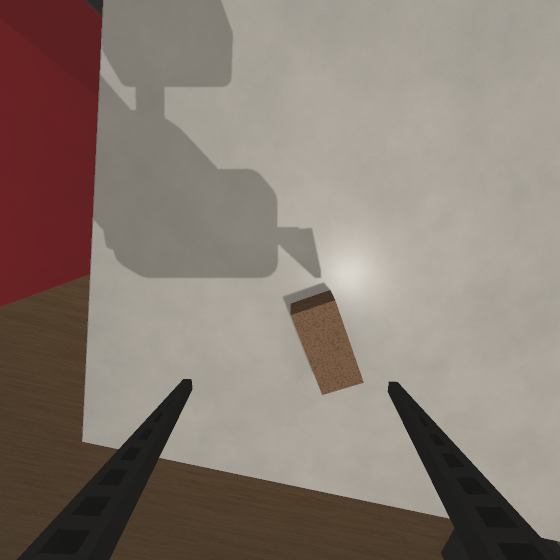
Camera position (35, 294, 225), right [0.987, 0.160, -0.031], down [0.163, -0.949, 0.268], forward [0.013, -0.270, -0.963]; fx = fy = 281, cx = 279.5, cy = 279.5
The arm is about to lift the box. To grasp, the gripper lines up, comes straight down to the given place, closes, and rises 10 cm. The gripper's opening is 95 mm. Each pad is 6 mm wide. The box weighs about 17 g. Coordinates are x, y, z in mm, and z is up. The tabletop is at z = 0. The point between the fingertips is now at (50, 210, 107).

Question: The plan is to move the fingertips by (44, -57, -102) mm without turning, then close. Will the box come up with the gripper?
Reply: No

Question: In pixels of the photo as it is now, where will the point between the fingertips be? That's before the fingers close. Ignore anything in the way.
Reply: (327, 375)

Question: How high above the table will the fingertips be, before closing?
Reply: 6 mm

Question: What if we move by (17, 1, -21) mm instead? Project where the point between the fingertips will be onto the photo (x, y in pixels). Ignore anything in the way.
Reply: (320, 365)

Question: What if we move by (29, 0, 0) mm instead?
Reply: (348, 395)
